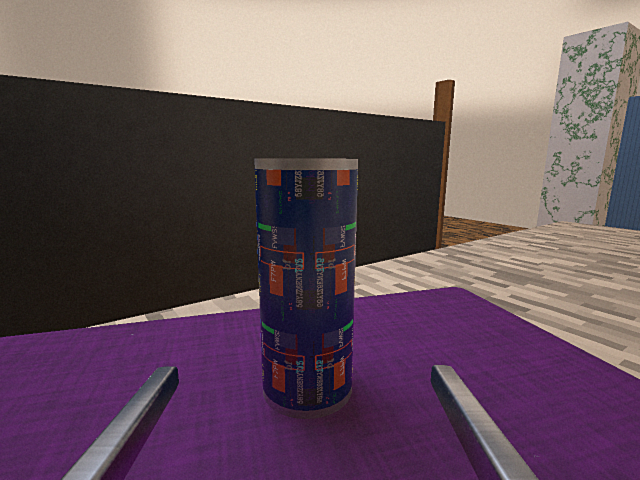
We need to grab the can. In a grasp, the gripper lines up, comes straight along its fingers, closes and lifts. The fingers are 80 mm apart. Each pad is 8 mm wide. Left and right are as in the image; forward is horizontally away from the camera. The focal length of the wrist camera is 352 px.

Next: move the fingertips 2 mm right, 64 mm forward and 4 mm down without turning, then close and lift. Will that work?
No.

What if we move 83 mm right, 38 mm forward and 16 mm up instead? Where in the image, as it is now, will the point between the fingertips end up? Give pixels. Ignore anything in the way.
[509, 284]

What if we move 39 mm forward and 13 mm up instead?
[309, 292]

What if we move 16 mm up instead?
[305, 329]

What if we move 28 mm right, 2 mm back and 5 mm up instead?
[396, 364]
